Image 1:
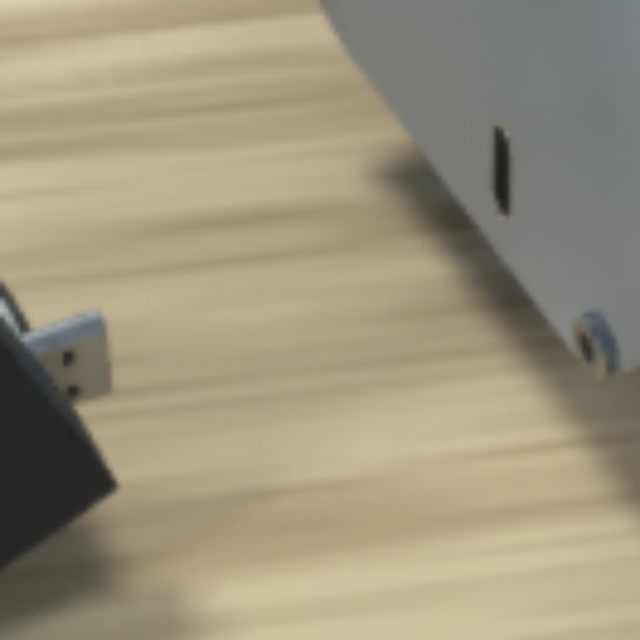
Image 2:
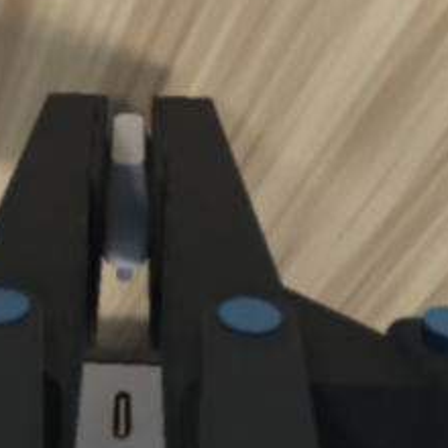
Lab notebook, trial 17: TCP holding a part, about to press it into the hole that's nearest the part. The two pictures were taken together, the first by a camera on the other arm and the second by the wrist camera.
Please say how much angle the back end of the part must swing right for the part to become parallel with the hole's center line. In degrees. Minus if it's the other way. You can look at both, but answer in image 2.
0

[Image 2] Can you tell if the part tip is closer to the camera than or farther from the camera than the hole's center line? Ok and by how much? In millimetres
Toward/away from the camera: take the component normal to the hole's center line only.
4 mm farther

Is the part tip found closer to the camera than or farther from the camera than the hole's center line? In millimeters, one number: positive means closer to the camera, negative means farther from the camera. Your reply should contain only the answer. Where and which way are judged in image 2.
-4

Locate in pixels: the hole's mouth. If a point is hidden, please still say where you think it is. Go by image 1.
(502, 172)

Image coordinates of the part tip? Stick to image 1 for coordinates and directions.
(105, 350)

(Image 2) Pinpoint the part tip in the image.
(125, 261)

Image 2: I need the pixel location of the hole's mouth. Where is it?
(122, 414)

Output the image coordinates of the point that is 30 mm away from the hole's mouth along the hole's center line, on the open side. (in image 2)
(125, 303)

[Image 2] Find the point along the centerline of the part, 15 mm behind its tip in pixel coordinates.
(127, 190)

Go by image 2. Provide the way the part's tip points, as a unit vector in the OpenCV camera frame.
[0.00, 0.80, 0.61]

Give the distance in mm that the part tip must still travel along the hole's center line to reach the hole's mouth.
35 mm

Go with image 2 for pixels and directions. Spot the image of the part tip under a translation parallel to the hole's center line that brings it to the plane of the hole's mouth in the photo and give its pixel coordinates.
(121, 393)

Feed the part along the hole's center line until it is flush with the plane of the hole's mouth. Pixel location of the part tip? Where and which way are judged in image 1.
(503, 210)

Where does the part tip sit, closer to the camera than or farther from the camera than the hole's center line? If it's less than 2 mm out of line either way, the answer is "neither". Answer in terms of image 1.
Farther
